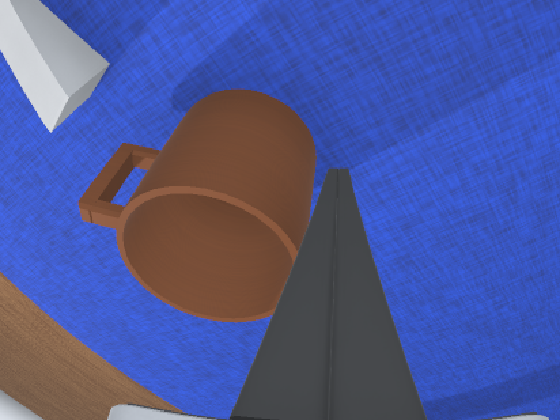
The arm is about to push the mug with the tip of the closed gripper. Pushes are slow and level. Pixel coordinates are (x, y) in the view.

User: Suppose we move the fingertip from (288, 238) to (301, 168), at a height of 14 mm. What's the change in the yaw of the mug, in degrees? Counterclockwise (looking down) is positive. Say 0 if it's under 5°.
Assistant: 37
